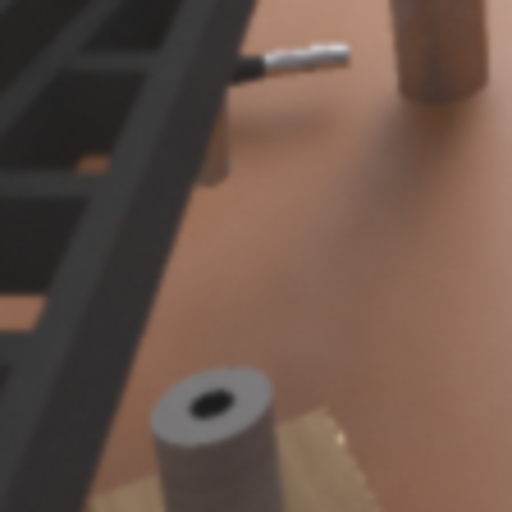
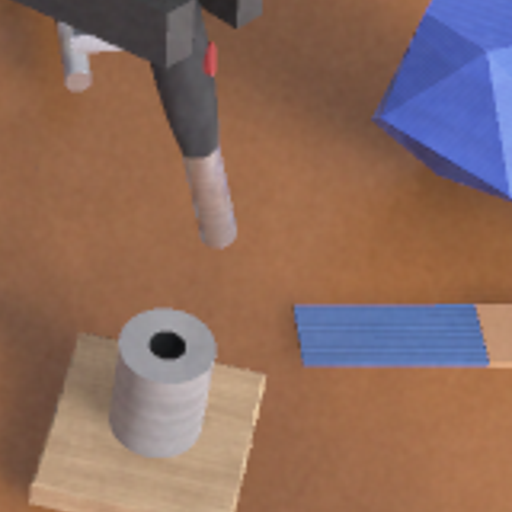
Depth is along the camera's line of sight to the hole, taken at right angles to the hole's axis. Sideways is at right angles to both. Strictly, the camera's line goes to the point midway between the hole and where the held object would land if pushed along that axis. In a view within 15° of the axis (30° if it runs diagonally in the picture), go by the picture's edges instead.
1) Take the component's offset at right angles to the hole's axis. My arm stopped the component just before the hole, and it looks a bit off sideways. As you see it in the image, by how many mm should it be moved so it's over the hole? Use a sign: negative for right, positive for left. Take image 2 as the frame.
+3.7 mm
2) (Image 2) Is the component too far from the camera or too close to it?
Too close to the camera, by 3.5 mm.
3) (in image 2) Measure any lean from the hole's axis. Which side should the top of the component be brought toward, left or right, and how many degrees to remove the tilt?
Right, 16°
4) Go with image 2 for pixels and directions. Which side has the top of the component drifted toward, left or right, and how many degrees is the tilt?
Left, 16°
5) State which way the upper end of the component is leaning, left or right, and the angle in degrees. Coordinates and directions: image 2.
Left, 16 degrees
